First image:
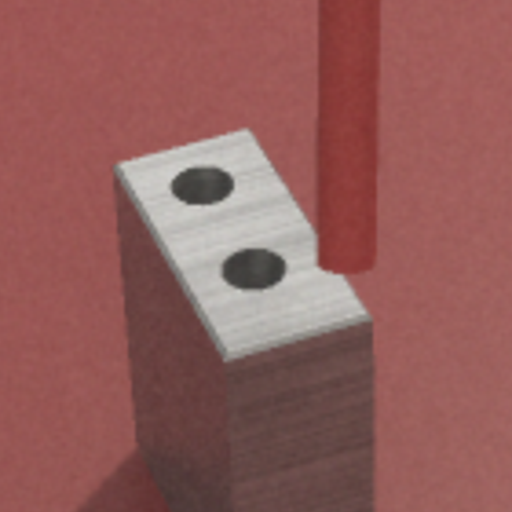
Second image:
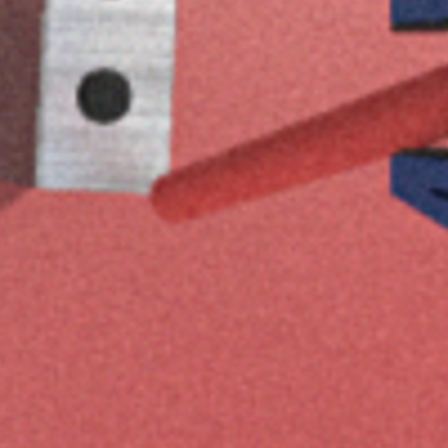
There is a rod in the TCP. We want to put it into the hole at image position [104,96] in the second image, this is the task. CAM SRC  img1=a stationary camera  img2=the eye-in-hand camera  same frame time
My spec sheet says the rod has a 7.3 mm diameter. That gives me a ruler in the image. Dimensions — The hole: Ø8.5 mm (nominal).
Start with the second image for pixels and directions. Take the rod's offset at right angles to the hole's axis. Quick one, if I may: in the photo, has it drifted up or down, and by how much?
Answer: Down, 14 mm
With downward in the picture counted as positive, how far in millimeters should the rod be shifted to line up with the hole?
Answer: -14 mm
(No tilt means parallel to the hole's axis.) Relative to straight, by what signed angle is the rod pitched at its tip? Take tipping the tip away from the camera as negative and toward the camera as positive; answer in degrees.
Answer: +7.7°
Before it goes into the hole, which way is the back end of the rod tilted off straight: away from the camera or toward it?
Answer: The back end is tilted 7.7° away from the camera.
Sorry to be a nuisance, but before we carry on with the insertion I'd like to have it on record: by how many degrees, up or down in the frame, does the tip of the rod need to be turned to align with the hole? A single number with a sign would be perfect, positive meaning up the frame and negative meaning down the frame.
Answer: +16.7°
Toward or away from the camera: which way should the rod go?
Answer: Toward the camera
